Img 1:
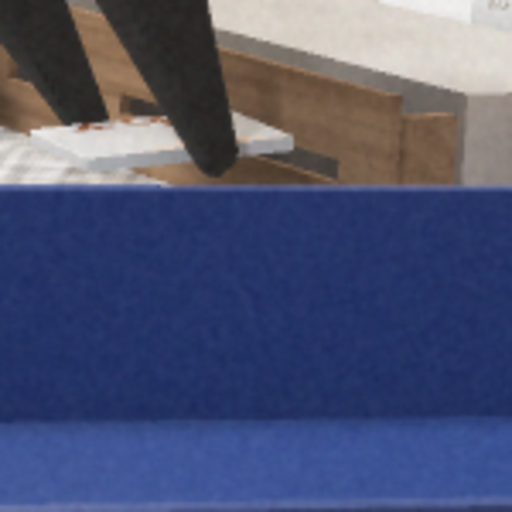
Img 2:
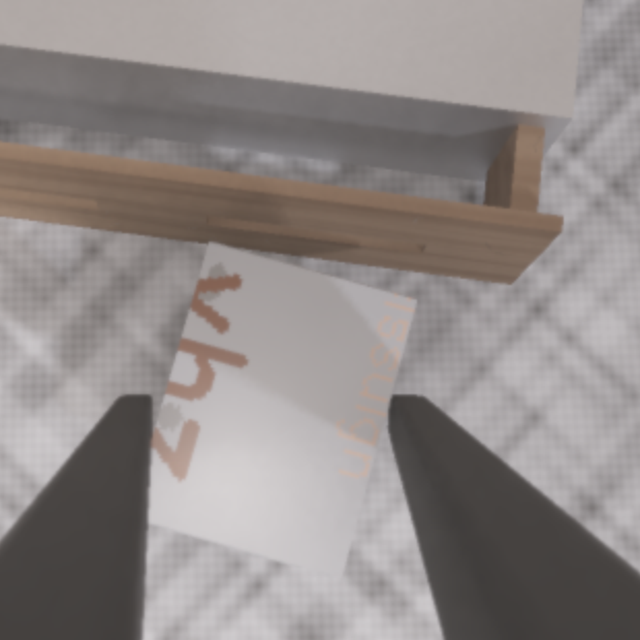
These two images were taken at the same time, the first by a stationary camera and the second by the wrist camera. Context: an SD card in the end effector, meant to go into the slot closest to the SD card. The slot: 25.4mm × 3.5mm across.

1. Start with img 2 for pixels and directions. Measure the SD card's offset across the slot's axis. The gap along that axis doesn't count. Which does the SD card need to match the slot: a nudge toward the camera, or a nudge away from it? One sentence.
It needs a nudge away from the camera.

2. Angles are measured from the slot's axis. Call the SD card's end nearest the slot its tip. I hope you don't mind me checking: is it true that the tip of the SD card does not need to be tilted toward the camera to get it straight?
Yes

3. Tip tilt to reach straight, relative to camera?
5° away from the camera.

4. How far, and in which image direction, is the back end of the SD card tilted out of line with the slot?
8° to the left

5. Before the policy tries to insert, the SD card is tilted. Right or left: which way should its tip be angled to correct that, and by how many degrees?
Left, 8 degrees

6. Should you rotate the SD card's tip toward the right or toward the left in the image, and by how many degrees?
Toward the left, 8°
